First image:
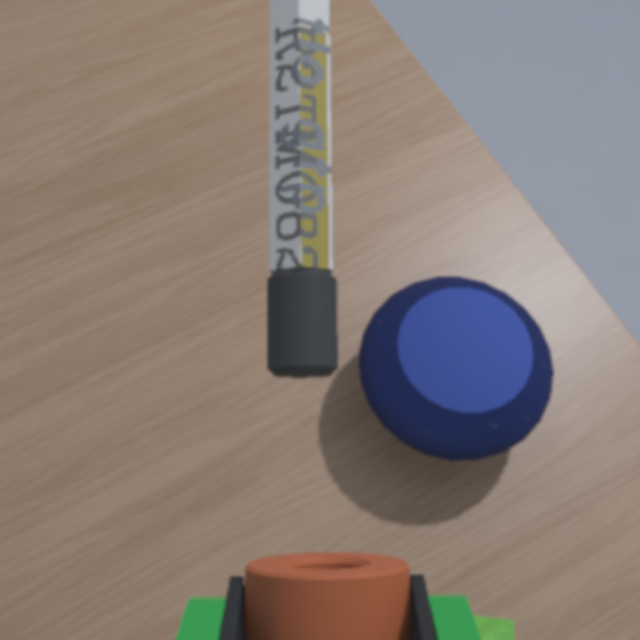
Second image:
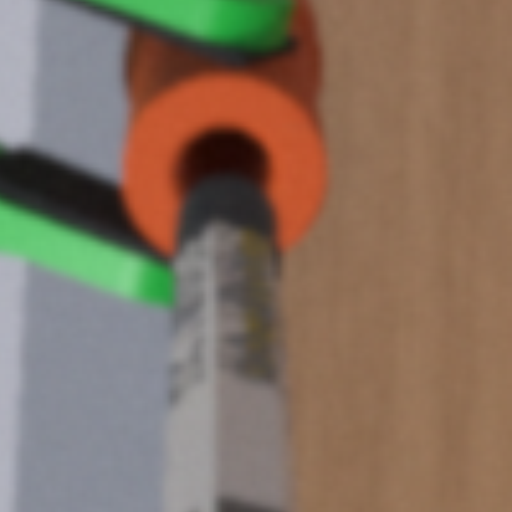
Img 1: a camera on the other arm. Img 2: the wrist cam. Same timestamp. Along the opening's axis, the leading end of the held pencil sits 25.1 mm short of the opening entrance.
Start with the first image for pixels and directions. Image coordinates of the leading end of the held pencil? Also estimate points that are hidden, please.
(302, 375)
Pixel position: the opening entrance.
(326, 562)
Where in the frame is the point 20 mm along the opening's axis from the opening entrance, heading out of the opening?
(324, 413)
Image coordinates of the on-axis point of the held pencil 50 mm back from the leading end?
(299, 29)
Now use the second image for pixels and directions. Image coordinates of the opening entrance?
(225, 174)
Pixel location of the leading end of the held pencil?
(226, 221)
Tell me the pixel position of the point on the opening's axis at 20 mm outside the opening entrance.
(227, 235)
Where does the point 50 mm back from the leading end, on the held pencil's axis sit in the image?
(230, 435)
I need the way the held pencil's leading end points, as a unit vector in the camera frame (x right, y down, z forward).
[0.02, -0.33, 0.94]
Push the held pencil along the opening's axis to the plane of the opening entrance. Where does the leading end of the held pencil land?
(225, 145)
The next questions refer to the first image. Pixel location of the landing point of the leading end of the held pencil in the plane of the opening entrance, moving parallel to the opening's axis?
(304, 563)
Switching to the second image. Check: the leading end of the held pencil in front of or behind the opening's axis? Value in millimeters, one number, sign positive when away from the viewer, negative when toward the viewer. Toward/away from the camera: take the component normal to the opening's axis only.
-3
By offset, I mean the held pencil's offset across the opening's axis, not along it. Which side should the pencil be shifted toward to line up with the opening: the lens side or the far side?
the far side
